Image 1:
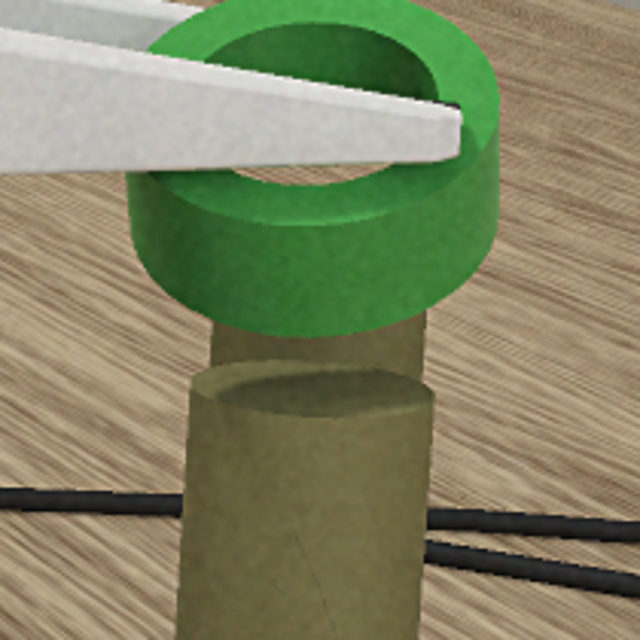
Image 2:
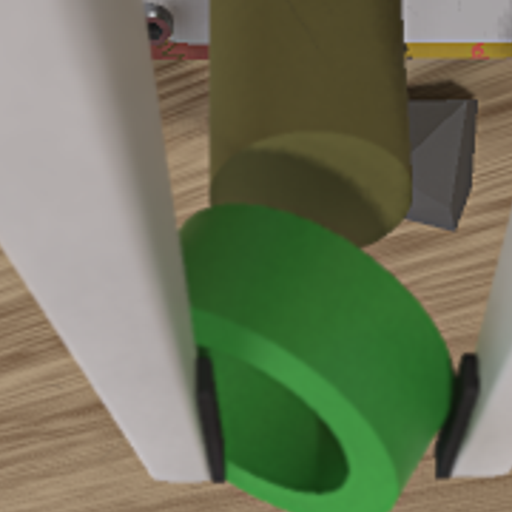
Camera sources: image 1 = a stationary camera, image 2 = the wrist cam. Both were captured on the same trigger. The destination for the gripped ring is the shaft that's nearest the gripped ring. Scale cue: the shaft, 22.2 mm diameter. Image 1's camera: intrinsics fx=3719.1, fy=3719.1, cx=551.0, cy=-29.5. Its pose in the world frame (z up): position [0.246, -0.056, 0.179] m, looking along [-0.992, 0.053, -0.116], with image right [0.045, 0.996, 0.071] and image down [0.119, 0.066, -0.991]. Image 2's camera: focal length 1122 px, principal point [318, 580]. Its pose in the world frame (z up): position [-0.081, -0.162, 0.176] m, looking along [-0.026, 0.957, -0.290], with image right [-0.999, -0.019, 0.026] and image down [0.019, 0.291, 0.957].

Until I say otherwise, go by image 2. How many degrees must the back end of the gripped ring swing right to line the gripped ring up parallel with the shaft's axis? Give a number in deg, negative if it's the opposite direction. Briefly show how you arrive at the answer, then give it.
Leading end at [312, 327]
10 mm back along its center line: [264, 400]
If it were straight, that would be at [315, 416]
The difference has a component of 49.8 px left
At about 9.91 px/mm, that's 49.8 / 9.91 = 5.0 mm
Its back end leans asin(5.0 / 10) = 30° that way, so its leading end points right
So: 30
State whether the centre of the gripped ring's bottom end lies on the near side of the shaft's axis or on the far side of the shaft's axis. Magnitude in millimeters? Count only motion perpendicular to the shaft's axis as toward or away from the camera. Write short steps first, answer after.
Image 2: leading end at [312, 327], shaft at [311, 200]
Image 1: leading end at [315, 213], shaft at [313, 388]
Let g be the gap along the axis, d the offset away from image 2's camera, and s the offset to the right in image 2
s ≈ -0.2 mm
In image 2 it looks 12.5 mm out along the axis: 0.81 g + 0.58 d = 12.5
In image 1 it looks -0.8 mm across the axis (right is positive): 1.0 d - 0.03 s = -0.8
Solving: g = 16.0 mm, d = -0.8 mm
So: Near side, 0.8 mm
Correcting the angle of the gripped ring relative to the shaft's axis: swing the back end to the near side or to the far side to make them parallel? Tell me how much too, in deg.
Far side, 6 degrees
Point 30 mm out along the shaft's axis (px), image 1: [334, 60]
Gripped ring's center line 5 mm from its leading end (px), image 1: [313, 171]
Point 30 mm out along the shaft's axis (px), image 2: [318, 455]
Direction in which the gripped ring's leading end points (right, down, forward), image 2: [0.48, -0.81, 0.34]
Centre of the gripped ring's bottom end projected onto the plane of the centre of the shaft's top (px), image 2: [309, 195]
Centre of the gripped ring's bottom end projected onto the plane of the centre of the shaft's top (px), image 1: [303, 388]
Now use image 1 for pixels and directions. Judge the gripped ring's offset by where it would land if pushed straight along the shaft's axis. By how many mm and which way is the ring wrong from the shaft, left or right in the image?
0.8 mm left
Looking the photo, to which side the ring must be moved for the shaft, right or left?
Right
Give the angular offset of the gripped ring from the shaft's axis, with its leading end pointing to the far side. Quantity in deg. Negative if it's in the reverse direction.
30
